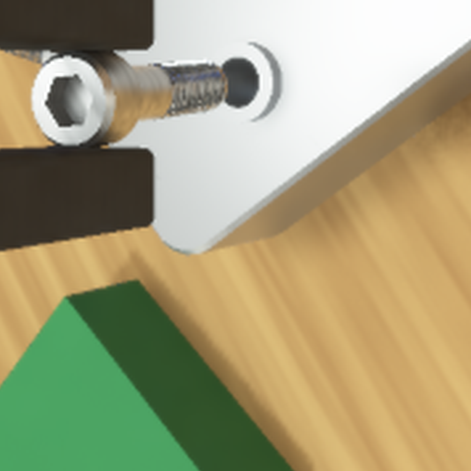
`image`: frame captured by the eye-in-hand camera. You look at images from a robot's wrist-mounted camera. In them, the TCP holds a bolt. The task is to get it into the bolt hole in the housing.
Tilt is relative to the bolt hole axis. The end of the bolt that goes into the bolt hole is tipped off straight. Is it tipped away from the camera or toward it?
away

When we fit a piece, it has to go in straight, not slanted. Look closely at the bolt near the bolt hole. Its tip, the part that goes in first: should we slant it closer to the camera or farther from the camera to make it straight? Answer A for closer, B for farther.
A

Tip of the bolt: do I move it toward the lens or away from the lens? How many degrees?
Toward the lens, 8°

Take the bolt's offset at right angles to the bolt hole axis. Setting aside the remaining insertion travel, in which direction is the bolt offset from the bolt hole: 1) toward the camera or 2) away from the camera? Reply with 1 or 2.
1

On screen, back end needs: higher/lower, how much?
Higher, 2°

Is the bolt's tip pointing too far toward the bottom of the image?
No

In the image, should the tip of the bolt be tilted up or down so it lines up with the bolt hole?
down
